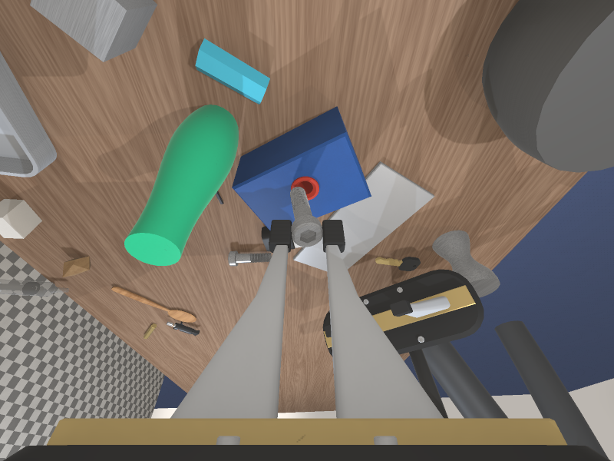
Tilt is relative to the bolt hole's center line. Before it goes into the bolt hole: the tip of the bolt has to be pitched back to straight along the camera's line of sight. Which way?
Toward the lens

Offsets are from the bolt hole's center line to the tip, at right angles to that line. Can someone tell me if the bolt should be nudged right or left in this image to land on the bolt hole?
It should be nudged right.

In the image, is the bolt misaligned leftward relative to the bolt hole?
Yes

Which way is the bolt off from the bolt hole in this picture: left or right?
left

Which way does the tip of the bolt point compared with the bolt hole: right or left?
Left

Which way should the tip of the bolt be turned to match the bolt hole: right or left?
Right
